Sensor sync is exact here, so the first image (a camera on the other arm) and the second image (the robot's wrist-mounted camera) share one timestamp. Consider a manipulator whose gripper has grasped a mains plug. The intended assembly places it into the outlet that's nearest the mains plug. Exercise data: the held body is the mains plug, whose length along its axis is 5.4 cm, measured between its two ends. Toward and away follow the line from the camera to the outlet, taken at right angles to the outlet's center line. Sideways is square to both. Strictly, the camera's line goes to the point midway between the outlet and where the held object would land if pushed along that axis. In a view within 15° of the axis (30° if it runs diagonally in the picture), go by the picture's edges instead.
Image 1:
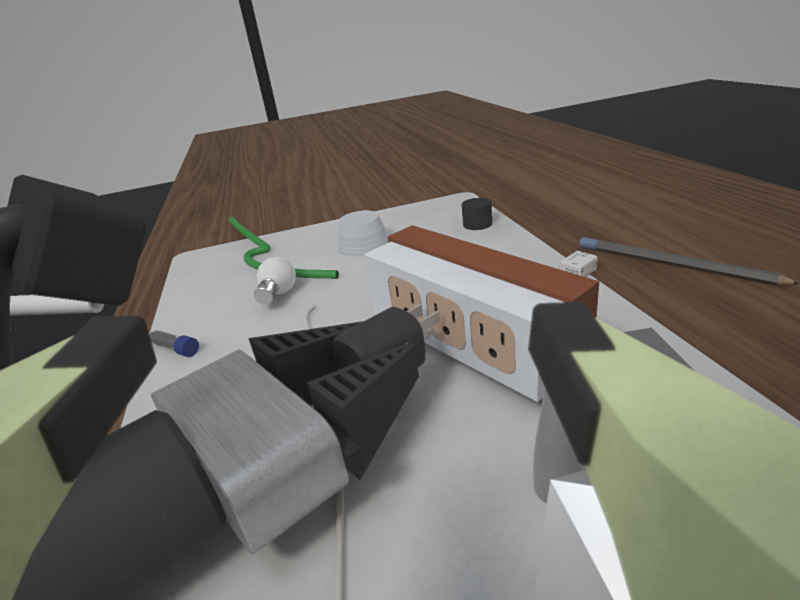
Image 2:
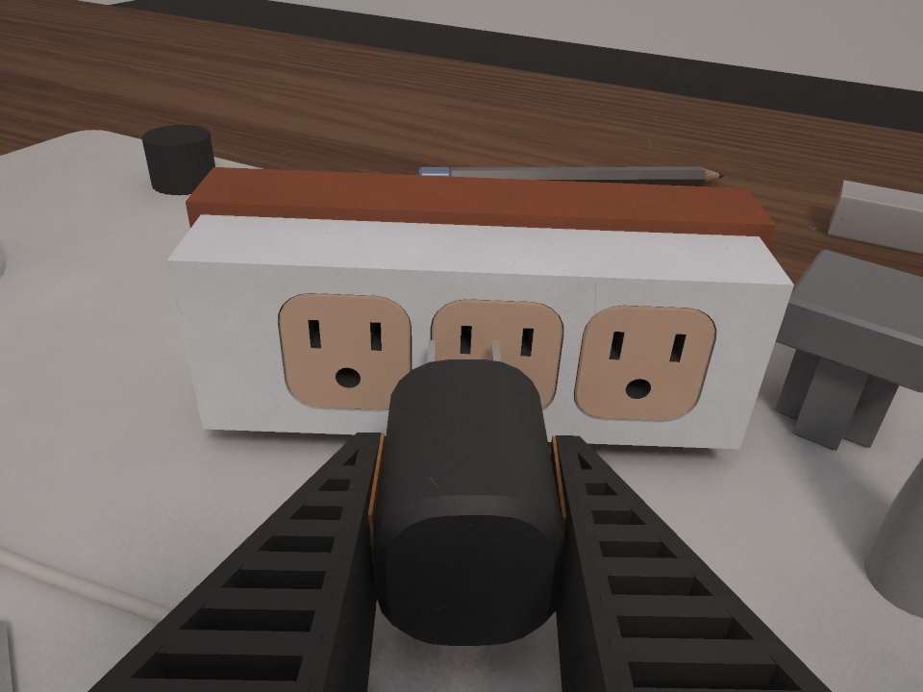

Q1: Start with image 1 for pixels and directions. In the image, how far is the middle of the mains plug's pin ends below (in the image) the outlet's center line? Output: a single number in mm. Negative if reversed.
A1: -3.9
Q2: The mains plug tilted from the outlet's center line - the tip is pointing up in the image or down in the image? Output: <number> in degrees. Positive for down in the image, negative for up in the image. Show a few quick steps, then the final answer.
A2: Tip at [431, 321]
30 mm back along its center line: [389, 346]
If it were straight, that would be at [388, 347]
The difference has a component of 0.3 px up in the image
At about 2.02 px/mm, that's 0.3 / 2.02 = 0.1 mm
Its rear end leans asin(0.1 / 30) = 0° that way
Answer: 0
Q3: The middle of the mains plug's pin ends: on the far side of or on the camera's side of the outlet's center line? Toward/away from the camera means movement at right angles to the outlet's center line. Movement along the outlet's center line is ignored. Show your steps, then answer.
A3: Image 1: tip at [431, 321], outlet at [445, 321]
Image 2: tip at [463, 373], outlet at [494, 361]
Let g be the gap along the axis, d the offset away from image 1's camera, and s the offset downward in image 1
s ≈ -3.9 mm
In image 1 it looks 6.3 mm out along the axis: 0.82 g + 0.57 d + 0.01 s = 6.3
In image 2 it looks -6.6 mm across the axis (right is positive): -0.82 d + 0.58 s = -6.6
Solving: g = 4.1 mm, d = 5.3 mm
Answer: far side
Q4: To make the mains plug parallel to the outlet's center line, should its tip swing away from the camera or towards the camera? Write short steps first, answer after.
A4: If it were straight, the mains plug would be seen about 57° from end-on
It's seen about 54° from end-on
Its rear end leans 57 - 54 = 3° towards the camera, so its tip points away from the camera
Answer: towards
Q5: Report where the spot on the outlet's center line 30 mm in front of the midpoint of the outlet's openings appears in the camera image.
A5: [402, 347]
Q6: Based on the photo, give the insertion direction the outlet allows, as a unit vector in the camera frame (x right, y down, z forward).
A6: [0.75, -0.41, 0.52]
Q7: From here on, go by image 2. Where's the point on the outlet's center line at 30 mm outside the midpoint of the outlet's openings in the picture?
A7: [498, 459]
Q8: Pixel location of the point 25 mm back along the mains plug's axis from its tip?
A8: [465, 452]
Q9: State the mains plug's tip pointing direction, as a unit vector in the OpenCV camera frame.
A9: [-0.01, -0.54, 0.84]
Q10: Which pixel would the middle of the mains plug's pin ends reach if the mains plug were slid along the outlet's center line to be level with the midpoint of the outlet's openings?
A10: [463, 362]
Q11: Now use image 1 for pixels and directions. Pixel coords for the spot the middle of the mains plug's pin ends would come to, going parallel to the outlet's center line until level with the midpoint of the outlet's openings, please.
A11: [436, 317]
